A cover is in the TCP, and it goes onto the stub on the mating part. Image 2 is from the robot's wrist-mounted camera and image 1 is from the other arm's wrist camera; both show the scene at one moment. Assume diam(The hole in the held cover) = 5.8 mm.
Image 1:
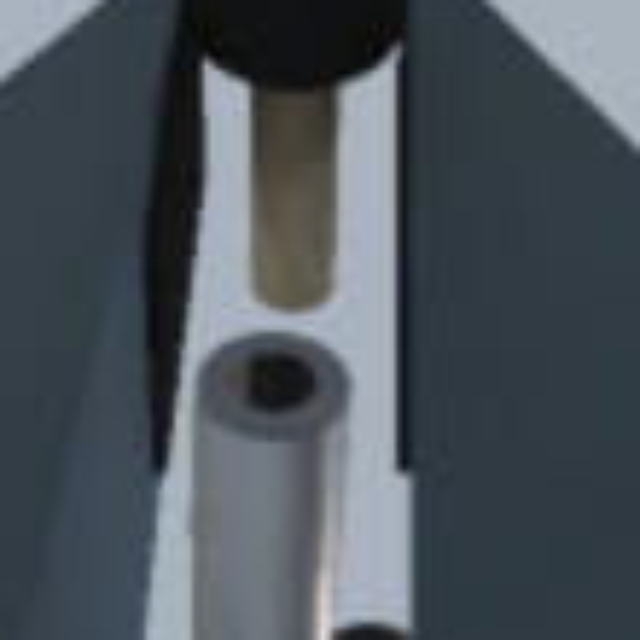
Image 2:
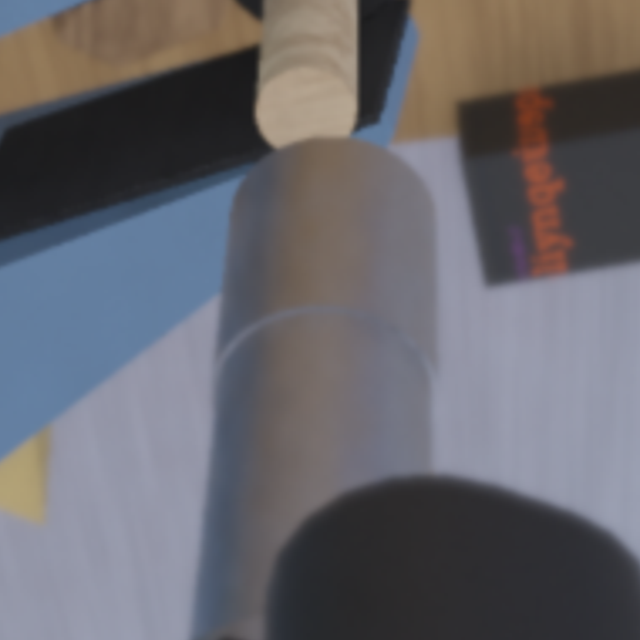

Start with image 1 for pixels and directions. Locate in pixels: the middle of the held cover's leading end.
[273, 381]

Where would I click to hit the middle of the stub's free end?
[292, 283]

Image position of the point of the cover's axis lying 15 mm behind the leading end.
[265, 543]

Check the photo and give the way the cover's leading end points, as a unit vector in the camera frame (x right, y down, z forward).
[0.06, -0.85, -0.53]

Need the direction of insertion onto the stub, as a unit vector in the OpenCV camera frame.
[0.03, -0.83, -0.55]

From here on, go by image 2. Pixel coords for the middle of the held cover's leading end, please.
[333, 222]

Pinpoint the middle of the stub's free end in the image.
[306, 113]

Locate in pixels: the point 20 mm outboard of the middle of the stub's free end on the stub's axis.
[296, 329]

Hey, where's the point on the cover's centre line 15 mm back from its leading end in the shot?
[323, 412]

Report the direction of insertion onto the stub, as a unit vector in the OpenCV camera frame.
[0.03, -0.68, 0.74]

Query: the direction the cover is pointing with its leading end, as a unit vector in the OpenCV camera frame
[0.05, -0.71, 0.71]

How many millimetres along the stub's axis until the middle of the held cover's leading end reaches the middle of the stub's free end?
9.7 mm

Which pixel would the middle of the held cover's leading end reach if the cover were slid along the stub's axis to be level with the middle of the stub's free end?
[335, 124]

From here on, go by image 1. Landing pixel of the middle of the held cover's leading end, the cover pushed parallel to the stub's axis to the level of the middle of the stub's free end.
[274, 271]

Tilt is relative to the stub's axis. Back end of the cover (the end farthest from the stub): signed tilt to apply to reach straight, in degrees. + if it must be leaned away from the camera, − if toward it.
2°

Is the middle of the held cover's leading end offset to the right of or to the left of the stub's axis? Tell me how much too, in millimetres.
1.2 mm left

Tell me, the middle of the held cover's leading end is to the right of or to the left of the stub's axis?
left

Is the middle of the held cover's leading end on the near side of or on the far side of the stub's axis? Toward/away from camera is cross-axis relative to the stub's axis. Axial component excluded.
far side

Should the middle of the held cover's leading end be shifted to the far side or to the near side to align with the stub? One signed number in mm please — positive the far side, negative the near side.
-1.2
